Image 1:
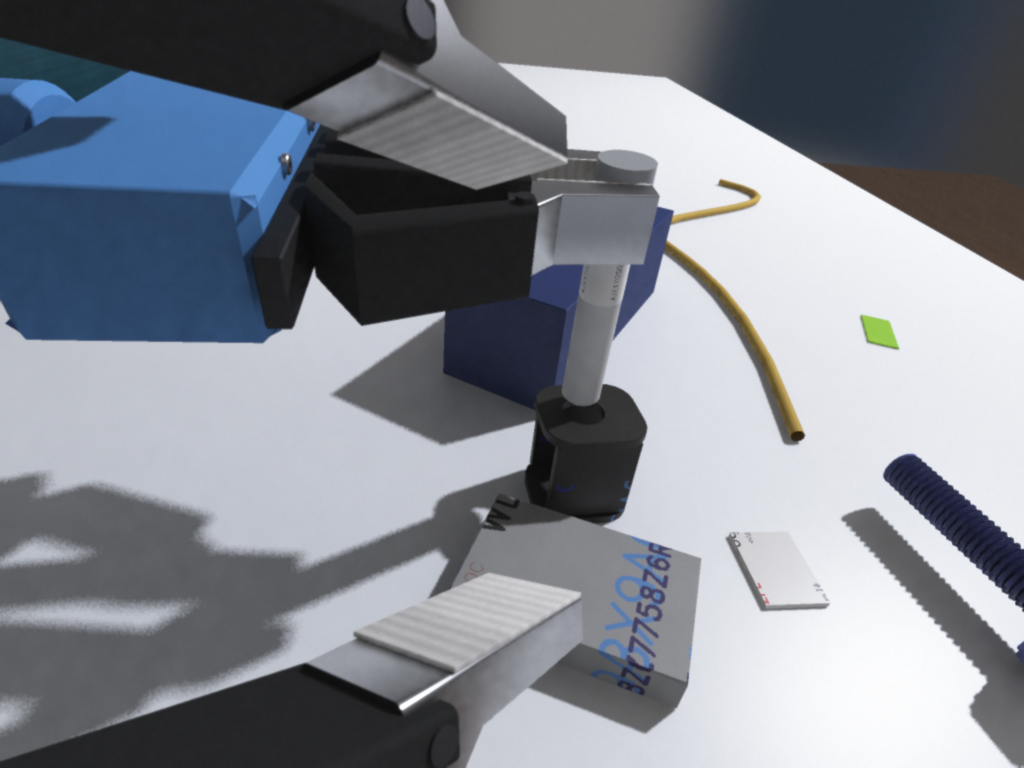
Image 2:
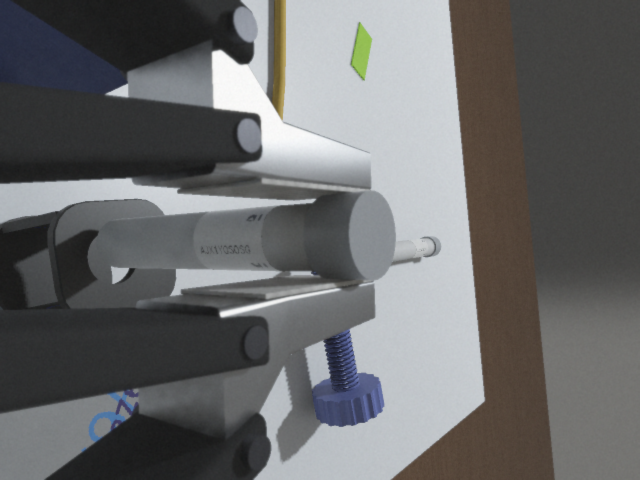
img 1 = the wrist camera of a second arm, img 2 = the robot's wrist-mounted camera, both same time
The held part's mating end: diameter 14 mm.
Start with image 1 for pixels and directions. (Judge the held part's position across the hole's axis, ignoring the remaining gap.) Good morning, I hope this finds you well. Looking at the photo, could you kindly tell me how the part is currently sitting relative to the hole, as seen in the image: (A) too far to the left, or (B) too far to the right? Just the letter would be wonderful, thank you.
A
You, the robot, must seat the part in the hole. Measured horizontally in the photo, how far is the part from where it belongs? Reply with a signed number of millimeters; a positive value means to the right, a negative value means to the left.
-2.3 mm
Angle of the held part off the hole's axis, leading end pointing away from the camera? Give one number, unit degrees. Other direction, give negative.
4
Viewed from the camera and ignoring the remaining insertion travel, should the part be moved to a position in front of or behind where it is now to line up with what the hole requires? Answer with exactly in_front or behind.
in_front
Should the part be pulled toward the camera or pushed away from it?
pulled
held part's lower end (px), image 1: [580, 394]
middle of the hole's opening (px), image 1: [583, 411]
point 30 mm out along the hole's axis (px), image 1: [597, 341]
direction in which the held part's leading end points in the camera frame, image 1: [-0.08, 0.77, 0.63]
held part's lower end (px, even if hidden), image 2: [117, 243]
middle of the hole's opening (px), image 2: [113, 257]
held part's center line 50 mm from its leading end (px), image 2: [239, 239]
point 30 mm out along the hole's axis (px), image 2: [178, 249]
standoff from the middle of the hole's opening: 4.5 mm
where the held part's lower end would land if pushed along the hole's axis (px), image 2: [109, 244]
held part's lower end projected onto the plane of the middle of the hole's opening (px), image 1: [578, 404]
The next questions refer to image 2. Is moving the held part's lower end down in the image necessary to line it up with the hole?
yes
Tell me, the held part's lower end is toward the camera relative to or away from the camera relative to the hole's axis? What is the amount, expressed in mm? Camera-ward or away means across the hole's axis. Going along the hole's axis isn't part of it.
toward, 0.9 mm
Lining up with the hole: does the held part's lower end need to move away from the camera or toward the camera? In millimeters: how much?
away, 0.9 mm
